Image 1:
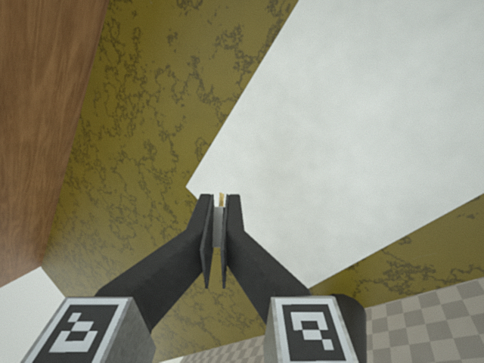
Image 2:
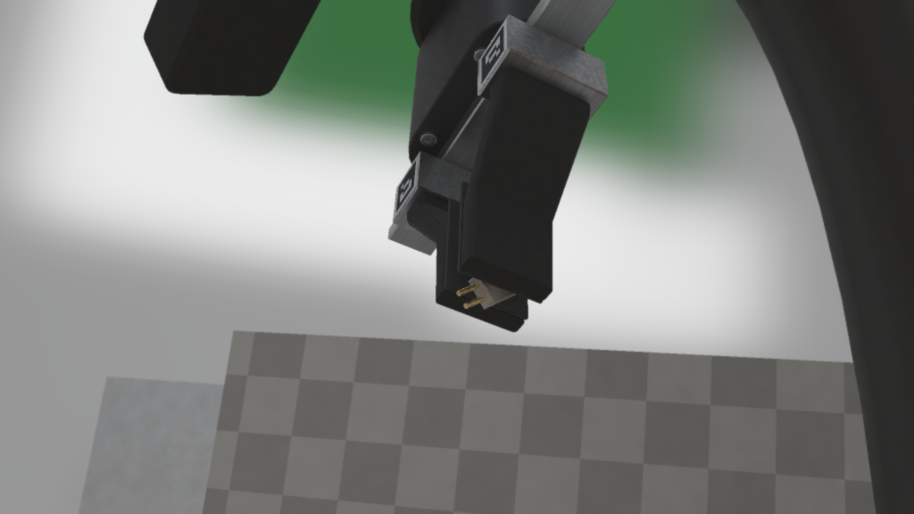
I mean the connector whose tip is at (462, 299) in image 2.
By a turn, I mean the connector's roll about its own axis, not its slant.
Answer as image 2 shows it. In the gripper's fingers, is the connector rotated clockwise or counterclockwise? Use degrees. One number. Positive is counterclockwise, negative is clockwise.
-12

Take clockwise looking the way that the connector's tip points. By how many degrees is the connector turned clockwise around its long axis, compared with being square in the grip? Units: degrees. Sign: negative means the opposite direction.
-12

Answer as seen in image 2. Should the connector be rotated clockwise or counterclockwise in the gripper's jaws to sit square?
counterclockwise

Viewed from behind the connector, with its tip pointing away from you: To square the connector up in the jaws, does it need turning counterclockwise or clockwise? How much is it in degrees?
clockwise, 12 degrees
